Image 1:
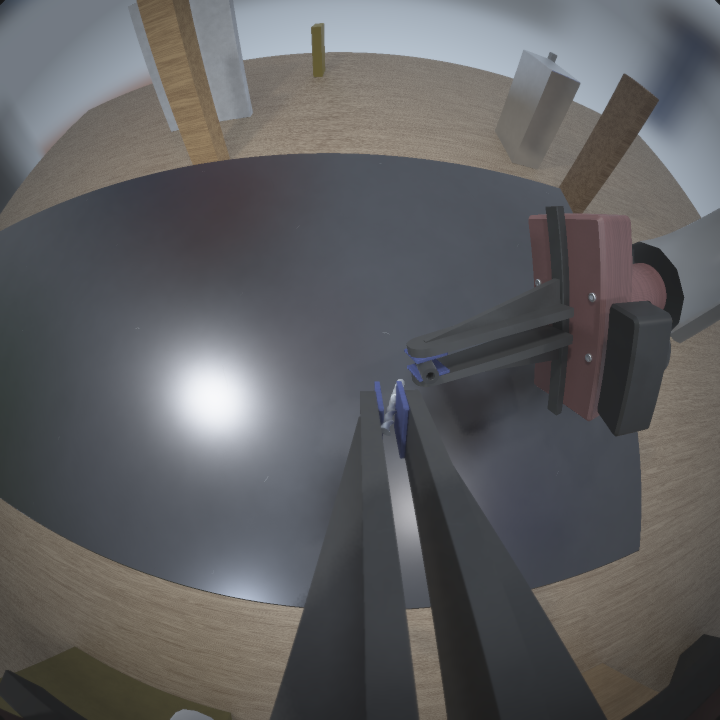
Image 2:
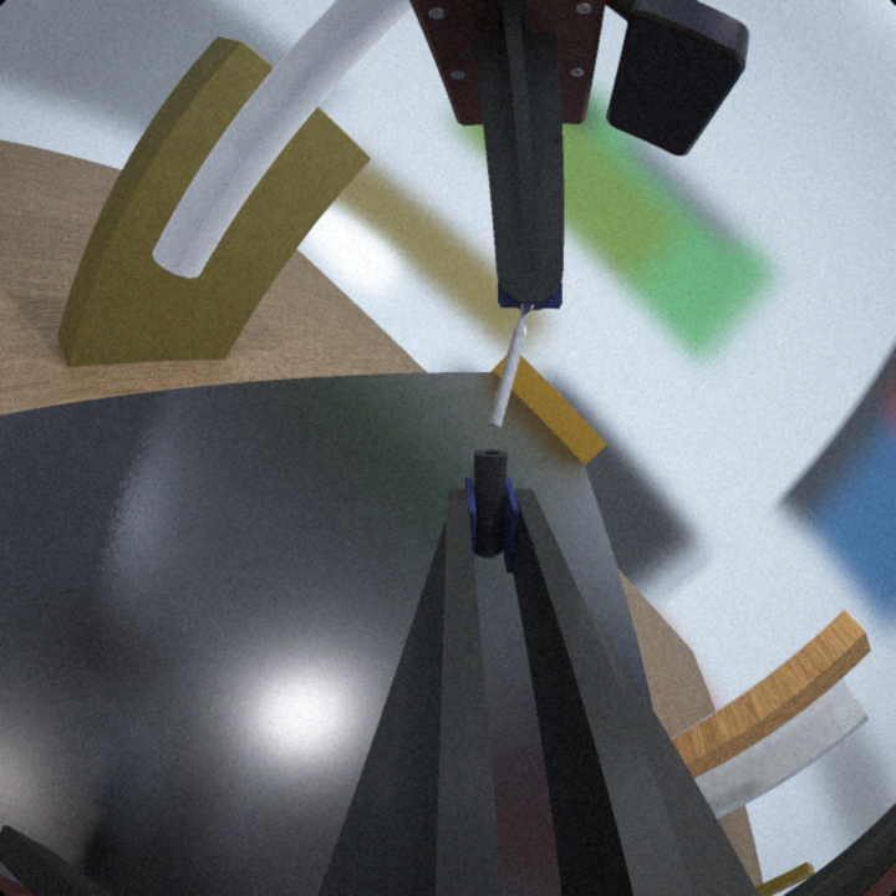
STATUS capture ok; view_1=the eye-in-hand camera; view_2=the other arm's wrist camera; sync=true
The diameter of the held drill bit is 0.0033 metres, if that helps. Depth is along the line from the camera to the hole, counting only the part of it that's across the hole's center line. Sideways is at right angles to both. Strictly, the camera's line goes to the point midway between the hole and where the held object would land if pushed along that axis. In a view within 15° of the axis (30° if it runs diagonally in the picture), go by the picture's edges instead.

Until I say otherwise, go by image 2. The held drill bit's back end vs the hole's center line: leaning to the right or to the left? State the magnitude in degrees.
Right, 14.3 degrees
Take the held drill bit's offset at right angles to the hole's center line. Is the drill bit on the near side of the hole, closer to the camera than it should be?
No
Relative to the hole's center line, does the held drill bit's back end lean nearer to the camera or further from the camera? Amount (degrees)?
Further, 11.3 degrees
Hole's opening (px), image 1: [430, 376]
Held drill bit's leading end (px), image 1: [400, 382]
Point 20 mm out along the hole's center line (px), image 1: [442, 400]
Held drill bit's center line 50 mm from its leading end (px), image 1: [386, 428]
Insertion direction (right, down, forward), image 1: [-0.02, -0.39, 0.92]
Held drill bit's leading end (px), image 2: [494, 426]
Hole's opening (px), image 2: [491, 452]
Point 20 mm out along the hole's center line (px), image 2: [493, 359]
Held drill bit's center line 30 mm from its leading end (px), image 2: [524, 314]
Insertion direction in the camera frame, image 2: [-0.01, 0.98, 0.21]
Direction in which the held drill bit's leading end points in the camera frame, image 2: [-0.28, 0.96, 0.04]
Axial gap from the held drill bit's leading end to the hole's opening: 3.8 mm
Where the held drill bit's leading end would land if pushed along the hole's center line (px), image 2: [493, 441]
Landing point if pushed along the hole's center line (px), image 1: [399, 378]
